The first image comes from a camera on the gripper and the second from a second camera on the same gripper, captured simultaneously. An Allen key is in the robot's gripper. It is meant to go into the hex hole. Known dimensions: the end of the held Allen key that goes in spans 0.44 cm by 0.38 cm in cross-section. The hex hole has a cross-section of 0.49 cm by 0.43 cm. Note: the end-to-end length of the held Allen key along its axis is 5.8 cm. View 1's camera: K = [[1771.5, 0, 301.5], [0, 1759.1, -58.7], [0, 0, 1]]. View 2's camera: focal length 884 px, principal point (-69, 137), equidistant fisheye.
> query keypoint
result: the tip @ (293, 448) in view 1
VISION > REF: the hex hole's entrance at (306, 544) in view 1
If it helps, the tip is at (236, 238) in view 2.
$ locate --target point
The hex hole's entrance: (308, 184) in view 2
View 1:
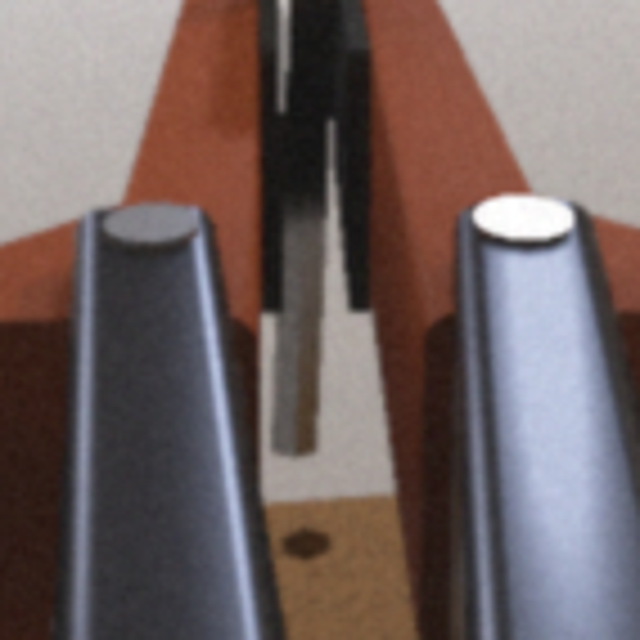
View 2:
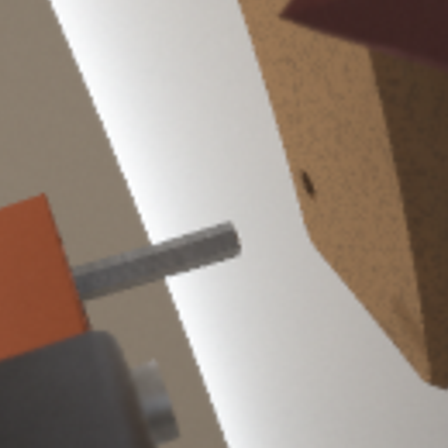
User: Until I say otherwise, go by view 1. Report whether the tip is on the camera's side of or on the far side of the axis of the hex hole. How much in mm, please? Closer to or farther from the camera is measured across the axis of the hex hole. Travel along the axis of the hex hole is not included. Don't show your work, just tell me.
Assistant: Camera's side, 3.9 mm
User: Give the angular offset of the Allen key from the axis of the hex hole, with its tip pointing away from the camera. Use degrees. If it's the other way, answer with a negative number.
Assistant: -2.1
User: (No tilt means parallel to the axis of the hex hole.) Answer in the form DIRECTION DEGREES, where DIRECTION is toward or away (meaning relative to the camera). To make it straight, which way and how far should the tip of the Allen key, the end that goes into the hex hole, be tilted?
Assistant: away 2.1
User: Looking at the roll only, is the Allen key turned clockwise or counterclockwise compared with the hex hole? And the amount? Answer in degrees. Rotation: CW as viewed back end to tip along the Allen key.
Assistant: Unclear from this view: probably between 21.0° clockwise and 15.0° counterclockwise. A closer look or another angle would help.
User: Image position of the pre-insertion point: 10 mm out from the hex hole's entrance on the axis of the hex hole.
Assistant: (298, 441)
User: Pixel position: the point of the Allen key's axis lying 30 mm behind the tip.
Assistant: (308, 104)
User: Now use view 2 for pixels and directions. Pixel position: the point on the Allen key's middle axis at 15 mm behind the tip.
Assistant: (118, 273)
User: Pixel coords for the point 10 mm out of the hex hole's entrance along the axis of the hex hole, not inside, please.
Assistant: (237, 216)
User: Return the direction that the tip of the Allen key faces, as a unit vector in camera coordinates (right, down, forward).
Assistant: [0.95, -0.28, -0.13]
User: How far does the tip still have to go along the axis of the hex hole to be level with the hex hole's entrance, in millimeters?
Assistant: 11.7 mm
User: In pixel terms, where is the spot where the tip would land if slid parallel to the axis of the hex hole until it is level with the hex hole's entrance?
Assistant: (321, 199)
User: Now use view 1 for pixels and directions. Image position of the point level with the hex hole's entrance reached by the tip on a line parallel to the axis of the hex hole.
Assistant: (302, 571)
